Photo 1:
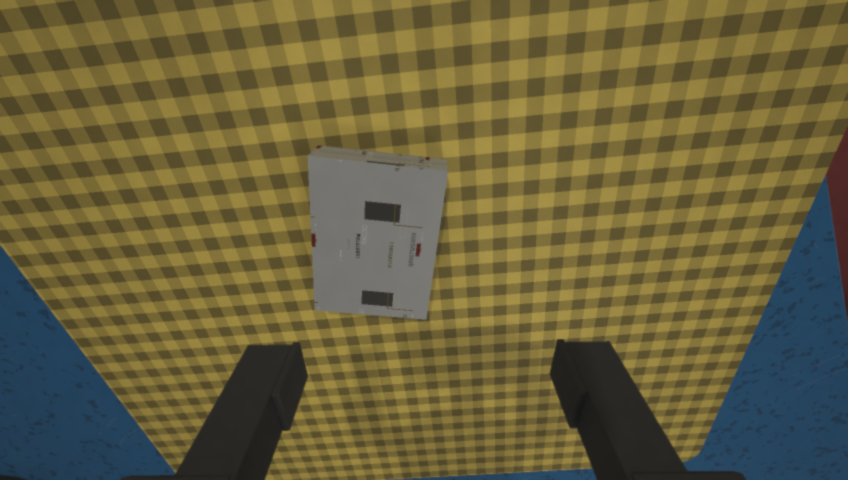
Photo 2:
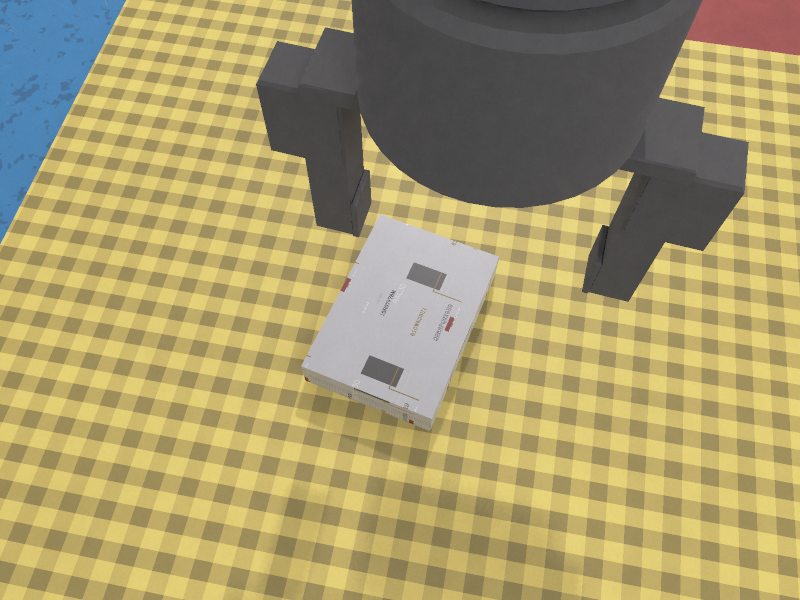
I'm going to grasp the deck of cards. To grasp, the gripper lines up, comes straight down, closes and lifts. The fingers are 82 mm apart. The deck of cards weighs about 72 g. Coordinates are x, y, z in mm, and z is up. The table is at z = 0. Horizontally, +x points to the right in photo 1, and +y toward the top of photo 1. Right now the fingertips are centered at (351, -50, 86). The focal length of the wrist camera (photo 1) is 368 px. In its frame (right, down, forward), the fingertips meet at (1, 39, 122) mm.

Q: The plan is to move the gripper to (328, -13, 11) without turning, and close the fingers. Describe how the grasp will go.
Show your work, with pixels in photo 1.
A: Open fingertips: (287, 175) and (466, 173)
Their height above the table: 11 mm
Way in: clear.
The fingers overlap it by 6 mm from their tips.
Width at the pads: 62 mm
Once gripped, the pads press on it head-on.
Weight: about 72 g
Center of mass: (376, 239), 36 mm horizontally from the middle of where it's gripped
The pads can hold that.
Answer: It's held firmly, and lifts cleanly.

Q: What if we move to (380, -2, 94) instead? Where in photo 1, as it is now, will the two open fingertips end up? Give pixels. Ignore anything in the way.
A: (381, 245) and (712, 241)

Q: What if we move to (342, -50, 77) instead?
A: (287, 338) and (520, 336)

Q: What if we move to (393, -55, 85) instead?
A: (430, 368) and (671, 366)

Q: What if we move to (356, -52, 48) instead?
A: (343, 293) and (536, 291)

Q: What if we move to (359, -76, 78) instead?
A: (342, 391) and (556, 389)

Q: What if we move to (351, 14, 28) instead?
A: (320, 122) and (535, 119)
